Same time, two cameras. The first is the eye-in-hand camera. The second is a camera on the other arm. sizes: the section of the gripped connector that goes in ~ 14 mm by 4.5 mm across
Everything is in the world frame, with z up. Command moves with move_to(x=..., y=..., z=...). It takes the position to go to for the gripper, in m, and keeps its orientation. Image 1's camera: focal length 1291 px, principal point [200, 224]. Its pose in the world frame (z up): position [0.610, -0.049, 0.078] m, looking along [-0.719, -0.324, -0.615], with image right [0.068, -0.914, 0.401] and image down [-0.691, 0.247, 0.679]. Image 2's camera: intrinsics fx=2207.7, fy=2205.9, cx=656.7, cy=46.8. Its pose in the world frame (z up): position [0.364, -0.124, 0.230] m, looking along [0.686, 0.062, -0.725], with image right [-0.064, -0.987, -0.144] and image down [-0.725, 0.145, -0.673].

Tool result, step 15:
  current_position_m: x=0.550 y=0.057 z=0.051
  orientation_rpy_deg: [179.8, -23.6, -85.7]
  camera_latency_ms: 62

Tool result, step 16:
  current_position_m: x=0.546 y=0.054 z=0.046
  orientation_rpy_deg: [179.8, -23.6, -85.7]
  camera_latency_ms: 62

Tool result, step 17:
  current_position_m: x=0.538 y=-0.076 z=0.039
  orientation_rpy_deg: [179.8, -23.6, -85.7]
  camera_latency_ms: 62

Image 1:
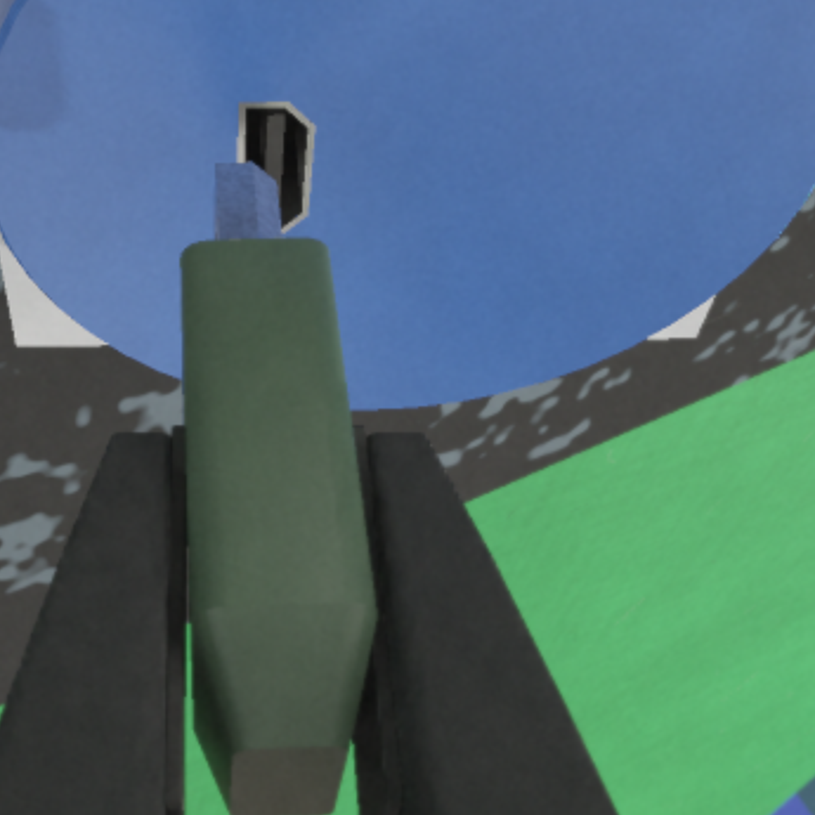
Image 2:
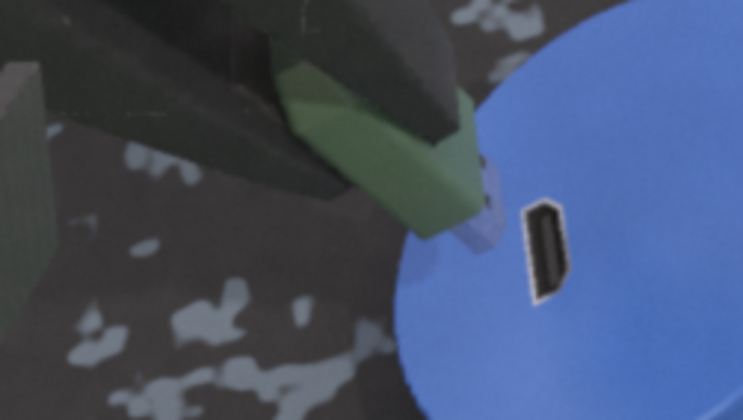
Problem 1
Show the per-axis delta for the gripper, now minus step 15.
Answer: x=-0.012 y=-0.133 z=-0.012

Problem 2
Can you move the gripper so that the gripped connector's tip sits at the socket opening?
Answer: move_to(x=0.535, y=-0.082, z=0.032)
